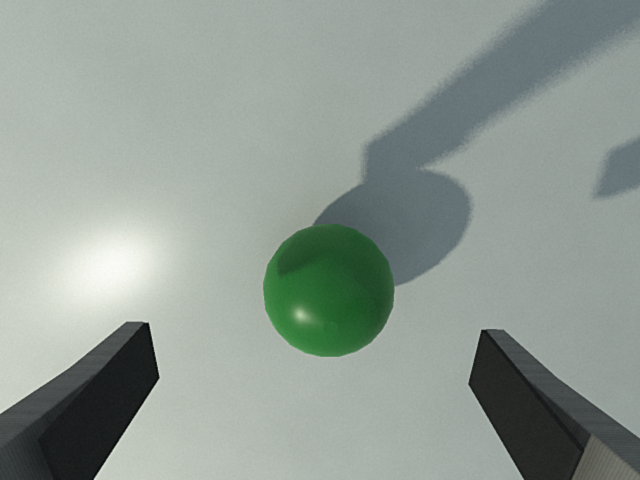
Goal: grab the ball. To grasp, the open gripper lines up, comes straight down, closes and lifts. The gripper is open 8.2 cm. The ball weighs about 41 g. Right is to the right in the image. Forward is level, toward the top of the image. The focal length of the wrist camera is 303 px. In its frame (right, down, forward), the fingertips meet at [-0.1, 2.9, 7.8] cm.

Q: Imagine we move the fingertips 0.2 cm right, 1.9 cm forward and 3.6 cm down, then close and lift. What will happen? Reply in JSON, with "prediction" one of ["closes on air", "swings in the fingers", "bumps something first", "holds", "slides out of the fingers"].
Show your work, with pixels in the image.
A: Open fingertips: [204, 234] and [440, 240]
Their height above the table: 3.2 cm
Way in: clear.
The fingers overlap it by 1.4 cm from their tips.
They meet a corner or a slope.
That's too steep for friction to hold.
Answer: {"prediction": "slides out of the fingers"}

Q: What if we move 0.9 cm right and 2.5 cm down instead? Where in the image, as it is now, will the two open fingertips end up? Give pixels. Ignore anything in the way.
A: [220, 300] and [466, 305]

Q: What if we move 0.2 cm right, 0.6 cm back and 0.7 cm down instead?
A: [180, 348] and [466, 354]

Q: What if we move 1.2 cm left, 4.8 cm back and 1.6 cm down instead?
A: [168, 428] and [395, 433]

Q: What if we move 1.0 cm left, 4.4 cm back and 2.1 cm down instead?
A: [178, 408] and [398, 412]
